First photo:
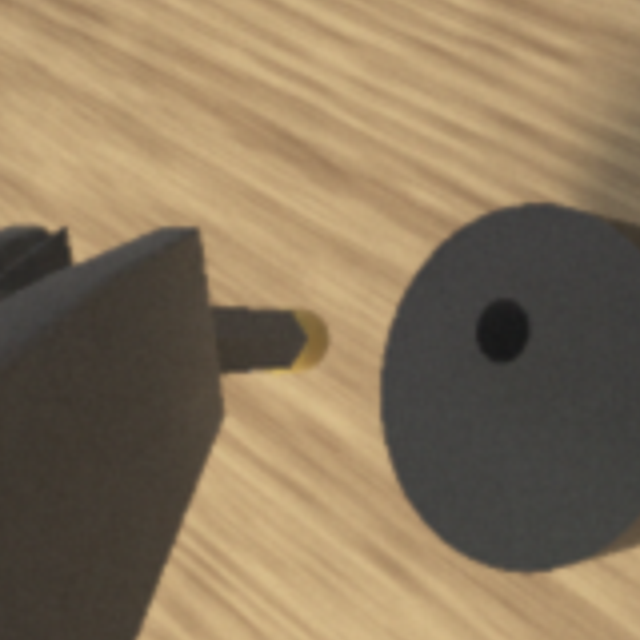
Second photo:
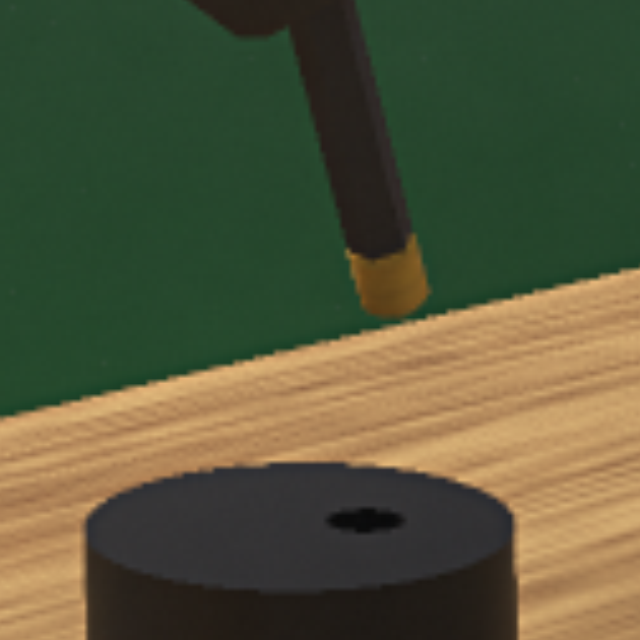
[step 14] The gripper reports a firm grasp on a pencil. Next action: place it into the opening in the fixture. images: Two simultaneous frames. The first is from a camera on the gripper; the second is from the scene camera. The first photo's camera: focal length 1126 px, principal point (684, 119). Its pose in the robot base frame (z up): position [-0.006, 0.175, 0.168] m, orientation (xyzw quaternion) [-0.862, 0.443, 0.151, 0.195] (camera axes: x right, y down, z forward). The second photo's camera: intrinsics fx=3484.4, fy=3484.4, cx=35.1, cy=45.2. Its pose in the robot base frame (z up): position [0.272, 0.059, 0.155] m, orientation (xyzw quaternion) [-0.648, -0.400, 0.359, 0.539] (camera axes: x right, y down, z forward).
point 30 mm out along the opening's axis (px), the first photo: (351, 321)
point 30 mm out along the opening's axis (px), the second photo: (360, 261)
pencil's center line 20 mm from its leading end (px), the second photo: (360, 163)
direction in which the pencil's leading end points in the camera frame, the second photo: [0.26, 0.82, 0.51]
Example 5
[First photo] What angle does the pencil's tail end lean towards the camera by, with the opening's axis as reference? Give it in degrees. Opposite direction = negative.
26
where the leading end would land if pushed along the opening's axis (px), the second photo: (399, 482)
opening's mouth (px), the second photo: (365, 520)
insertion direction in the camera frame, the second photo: [0.03, 0.99, 0.16]
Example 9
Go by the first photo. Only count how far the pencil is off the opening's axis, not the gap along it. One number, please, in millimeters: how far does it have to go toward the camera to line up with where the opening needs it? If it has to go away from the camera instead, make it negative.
+15 mm
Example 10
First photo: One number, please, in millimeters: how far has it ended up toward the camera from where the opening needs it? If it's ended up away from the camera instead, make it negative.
-15 mm
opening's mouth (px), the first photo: (502, 330)
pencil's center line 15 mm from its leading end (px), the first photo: (256, 341)
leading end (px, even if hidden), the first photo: (300, 340)
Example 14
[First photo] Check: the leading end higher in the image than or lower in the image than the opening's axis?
lower
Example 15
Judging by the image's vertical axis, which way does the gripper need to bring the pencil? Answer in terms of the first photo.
Up
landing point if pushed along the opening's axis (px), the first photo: (411, 344)
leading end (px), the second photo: (396, 301)
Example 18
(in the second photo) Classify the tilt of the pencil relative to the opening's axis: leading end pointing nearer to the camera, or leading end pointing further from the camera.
further
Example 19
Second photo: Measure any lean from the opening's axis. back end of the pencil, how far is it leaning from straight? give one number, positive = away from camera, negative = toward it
-24°
